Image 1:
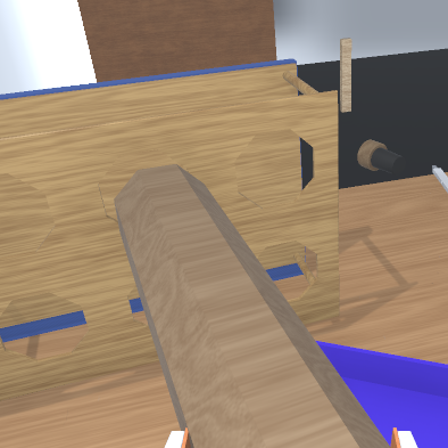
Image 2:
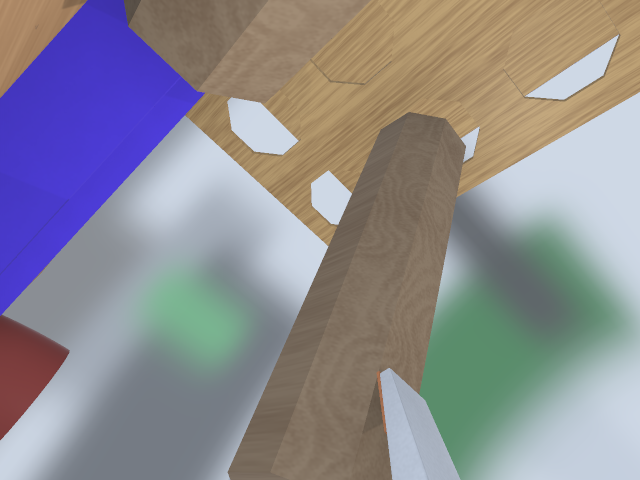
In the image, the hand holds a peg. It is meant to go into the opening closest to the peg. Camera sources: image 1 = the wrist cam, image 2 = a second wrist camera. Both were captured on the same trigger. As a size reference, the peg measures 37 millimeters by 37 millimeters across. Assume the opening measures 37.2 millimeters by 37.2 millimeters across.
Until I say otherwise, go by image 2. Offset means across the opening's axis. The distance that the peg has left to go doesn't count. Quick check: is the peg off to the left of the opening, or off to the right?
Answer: It's off to the left.
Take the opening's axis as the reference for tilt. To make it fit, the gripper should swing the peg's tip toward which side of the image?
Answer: Left
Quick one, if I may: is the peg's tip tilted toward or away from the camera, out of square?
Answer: Toward
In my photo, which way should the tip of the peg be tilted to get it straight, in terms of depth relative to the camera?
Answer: Away from the camera
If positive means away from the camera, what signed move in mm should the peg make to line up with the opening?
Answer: -1.4 mm
